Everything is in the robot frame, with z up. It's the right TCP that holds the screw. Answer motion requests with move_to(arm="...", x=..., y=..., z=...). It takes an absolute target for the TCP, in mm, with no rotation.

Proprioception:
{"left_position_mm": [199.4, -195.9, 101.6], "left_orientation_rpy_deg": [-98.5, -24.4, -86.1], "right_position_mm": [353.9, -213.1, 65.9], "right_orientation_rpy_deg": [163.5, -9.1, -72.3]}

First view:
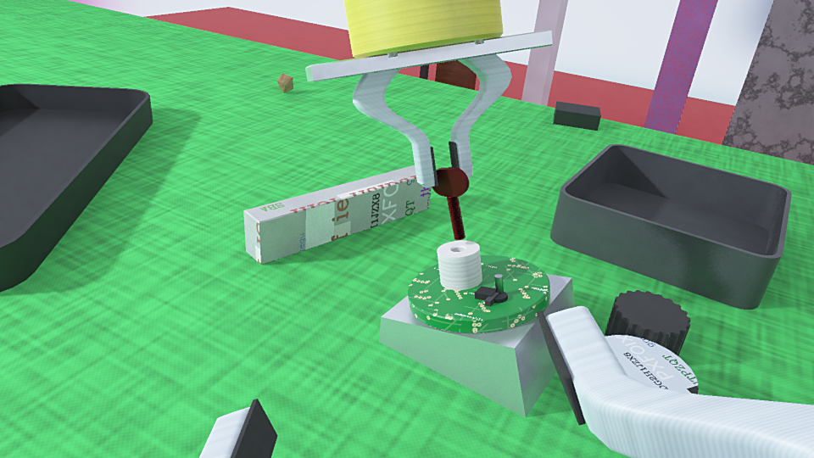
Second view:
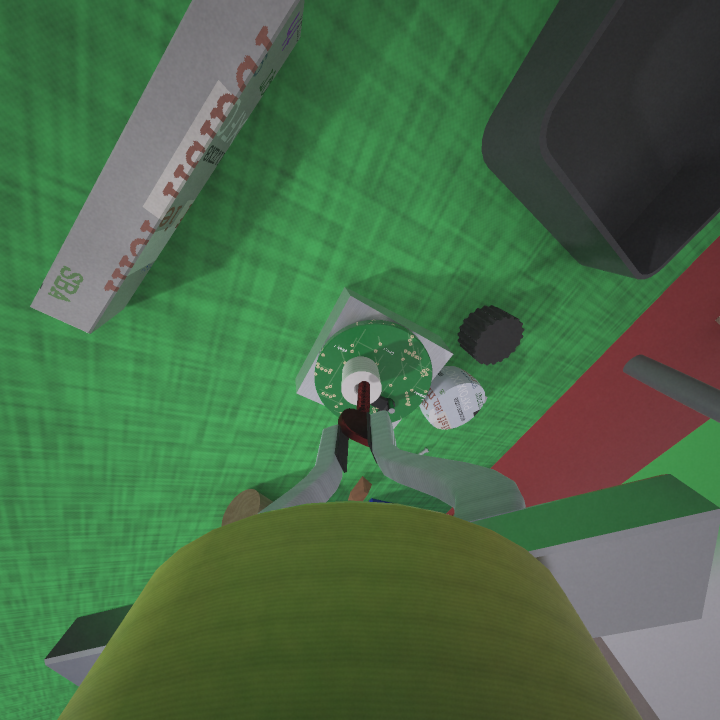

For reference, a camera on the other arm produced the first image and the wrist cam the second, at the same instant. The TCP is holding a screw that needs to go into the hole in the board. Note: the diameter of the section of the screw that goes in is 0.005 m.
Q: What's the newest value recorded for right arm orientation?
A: [163.5, -9.1, -72.3]

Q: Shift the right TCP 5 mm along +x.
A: move_to(arm="right", x=358.9, y=-213.1, z=65.9)
